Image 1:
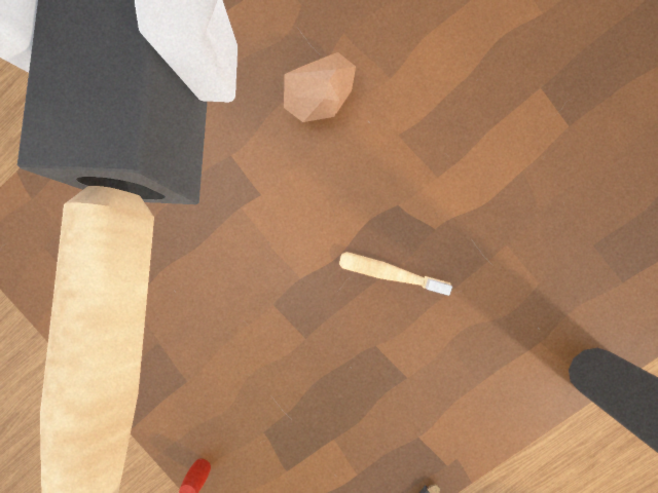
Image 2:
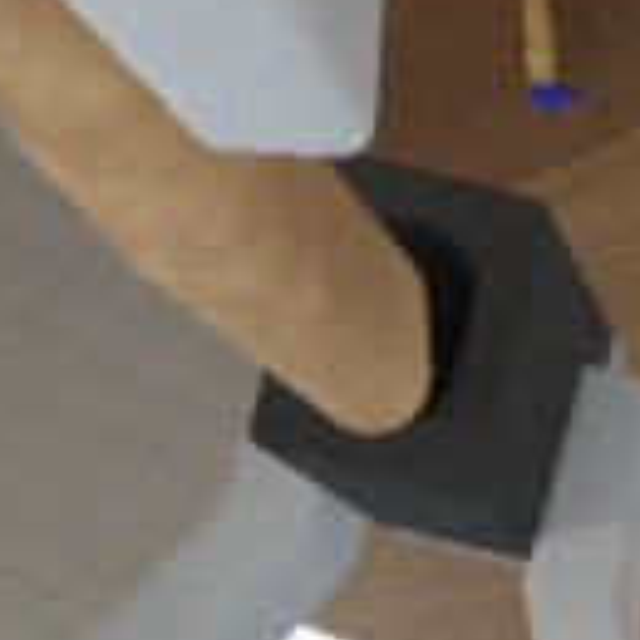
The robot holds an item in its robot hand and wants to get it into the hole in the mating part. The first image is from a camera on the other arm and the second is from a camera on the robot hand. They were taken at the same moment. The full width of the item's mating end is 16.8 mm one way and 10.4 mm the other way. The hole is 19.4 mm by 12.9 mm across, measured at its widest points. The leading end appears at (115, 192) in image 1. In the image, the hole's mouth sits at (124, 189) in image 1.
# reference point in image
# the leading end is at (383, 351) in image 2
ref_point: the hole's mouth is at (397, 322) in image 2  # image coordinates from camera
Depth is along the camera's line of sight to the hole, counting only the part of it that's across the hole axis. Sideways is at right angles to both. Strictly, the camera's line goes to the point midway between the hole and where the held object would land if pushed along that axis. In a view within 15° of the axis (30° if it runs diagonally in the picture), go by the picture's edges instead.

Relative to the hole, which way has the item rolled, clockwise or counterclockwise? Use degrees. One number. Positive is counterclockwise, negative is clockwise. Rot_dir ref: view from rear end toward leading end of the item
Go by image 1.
18.0

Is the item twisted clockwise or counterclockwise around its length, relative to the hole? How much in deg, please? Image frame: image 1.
Counterclockwise, 18.0°

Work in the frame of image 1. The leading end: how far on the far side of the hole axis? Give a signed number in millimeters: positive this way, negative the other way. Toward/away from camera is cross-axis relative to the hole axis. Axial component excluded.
-2.8

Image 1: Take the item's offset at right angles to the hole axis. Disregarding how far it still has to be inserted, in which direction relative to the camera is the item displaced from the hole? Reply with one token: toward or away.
toward

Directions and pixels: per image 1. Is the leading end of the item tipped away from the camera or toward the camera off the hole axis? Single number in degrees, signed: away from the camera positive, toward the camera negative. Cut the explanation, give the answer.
0.0
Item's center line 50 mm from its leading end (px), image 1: (89, 447)
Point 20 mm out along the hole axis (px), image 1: (115, 283)
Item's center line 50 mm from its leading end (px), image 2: (120, 94)
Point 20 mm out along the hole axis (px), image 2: (320, 239)
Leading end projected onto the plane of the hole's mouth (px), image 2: (387, 356)
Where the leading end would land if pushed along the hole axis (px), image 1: (115, 185)

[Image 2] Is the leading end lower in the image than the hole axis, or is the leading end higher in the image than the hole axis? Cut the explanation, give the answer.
Lower

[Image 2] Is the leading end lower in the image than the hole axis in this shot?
Yes
